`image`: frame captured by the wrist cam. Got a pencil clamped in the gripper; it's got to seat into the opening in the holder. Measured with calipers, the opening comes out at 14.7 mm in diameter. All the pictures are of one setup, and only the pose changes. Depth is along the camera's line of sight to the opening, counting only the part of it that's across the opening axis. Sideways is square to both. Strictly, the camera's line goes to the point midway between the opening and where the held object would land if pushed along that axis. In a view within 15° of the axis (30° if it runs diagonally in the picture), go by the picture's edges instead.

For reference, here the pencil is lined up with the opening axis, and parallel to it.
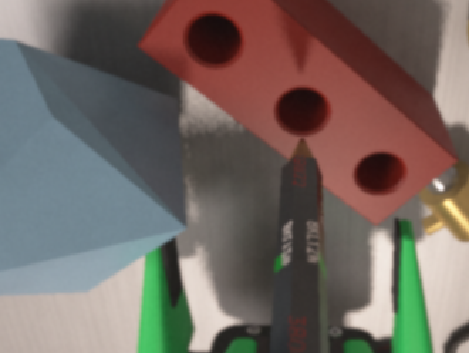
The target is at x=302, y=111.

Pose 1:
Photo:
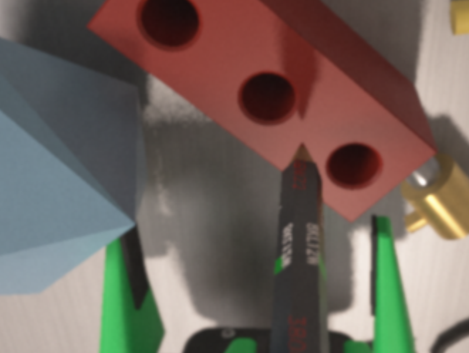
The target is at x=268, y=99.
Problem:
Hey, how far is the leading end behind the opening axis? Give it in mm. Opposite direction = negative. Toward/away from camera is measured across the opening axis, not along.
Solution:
10.0

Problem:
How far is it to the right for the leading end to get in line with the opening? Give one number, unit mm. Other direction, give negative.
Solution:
-9.8

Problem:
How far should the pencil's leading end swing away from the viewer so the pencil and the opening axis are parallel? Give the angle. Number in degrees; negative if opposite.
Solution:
-1.1

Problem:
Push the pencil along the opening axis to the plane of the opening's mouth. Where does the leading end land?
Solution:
x=302, y=133

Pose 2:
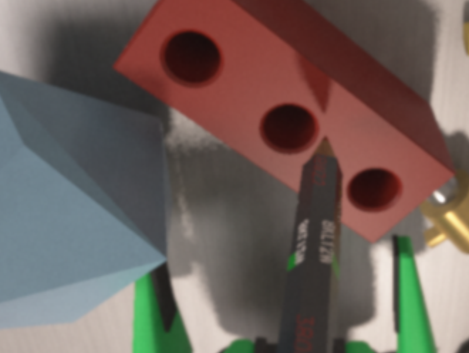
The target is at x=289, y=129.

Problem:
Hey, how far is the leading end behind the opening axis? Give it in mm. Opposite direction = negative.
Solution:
-0.7

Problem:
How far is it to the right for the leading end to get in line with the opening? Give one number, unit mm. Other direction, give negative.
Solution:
-9.8

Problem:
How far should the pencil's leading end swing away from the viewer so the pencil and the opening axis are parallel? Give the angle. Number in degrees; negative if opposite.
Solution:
0.4

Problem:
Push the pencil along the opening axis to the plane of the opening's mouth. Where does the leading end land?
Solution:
x=325, y=127

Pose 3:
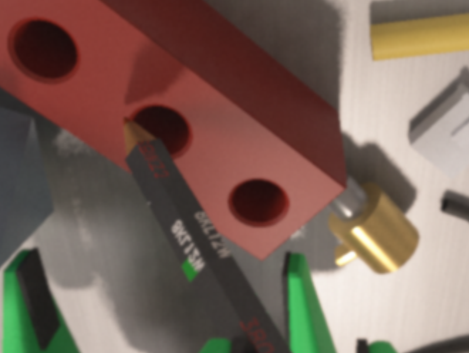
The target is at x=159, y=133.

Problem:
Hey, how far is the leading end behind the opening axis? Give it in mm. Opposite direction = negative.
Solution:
-1.8

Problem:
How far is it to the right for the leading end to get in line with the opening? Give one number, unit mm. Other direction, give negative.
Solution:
9.0

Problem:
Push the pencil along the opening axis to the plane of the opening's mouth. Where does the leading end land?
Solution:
x=128, y=112

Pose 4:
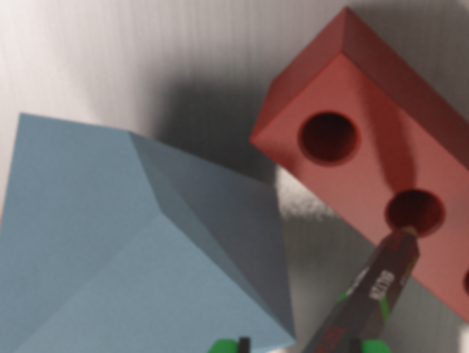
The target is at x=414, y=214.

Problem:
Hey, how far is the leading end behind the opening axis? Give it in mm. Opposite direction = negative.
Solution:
3.6

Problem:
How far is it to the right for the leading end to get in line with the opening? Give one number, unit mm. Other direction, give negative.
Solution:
0.9

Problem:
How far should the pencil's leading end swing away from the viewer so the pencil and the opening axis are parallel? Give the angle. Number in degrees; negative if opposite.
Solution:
-17.2

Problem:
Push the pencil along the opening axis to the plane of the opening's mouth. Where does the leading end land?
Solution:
x=412, y=225

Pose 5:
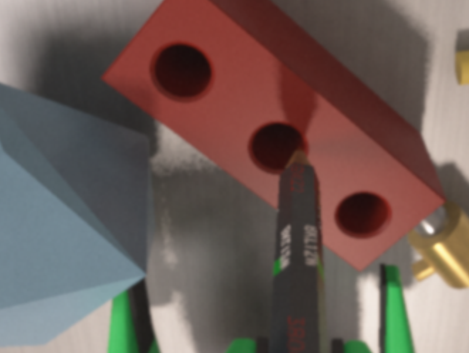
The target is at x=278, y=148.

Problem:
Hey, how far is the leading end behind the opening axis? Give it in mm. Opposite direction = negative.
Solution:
-0.5

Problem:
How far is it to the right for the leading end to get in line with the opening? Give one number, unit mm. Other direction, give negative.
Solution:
-5.7

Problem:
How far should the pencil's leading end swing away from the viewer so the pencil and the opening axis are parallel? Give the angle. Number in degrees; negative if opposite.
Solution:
2.0

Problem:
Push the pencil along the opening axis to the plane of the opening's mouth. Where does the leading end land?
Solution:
x=299, y=147

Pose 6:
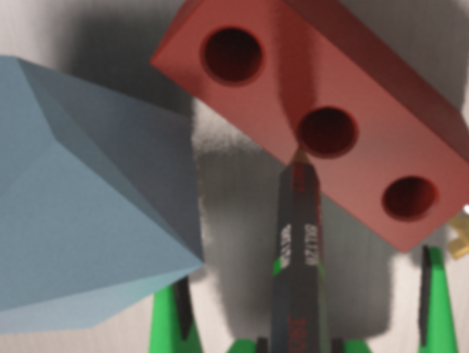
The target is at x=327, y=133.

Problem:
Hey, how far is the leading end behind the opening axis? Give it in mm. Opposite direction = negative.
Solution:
3.9

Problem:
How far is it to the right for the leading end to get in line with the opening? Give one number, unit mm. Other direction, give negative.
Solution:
7.5

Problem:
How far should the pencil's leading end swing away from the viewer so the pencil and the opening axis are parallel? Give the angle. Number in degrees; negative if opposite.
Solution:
-1.2

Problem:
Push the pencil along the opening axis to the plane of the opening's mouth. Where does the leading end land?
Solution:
x=300, y=146

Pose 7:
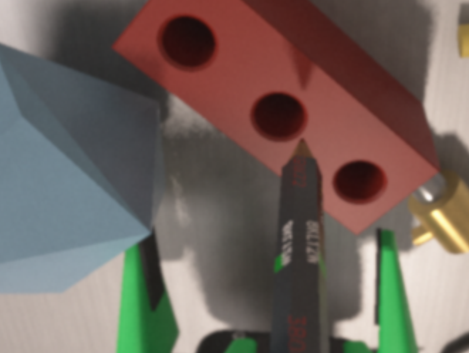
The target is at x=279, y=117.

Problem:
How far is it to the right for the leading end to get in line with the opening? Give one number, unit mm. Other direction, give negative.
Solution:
-7.2

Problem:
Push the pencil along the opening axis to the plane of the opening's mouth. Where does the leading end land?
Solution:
x=304, y=119
